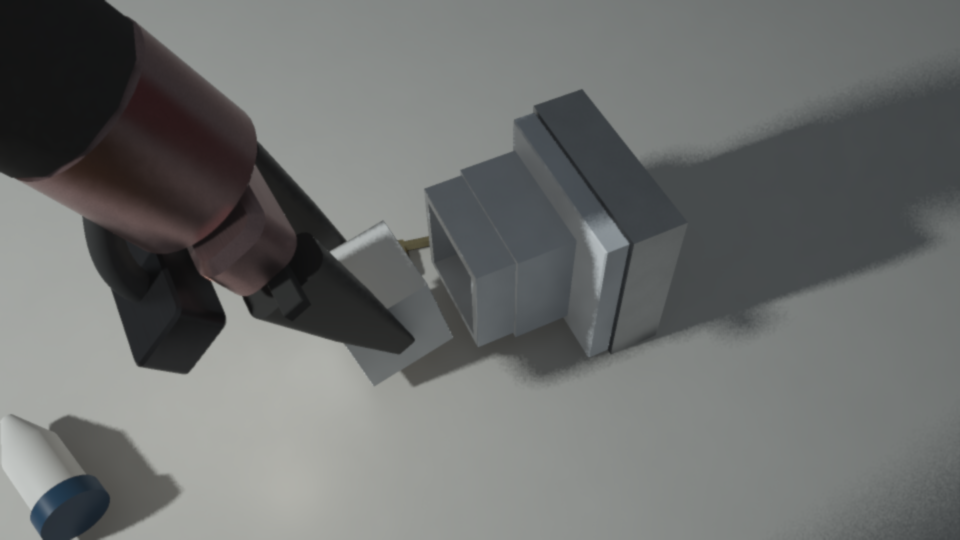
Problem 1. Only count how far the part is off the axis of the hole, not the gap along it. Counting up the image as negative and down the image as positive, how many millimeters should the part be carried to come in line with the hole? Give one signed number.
+1.3 mm

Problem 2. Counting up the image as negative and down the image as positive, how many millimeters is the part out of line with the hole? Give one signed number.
-1.3 mm

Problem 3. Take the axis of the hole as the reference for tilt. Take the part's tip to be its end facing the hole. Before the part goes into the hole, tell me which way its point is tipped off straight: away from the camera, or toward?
Toward

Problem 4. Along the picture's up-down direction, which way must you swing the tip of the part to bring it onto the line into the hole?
Downward

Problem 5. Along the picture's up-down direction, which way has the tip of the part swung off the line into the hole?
Upward
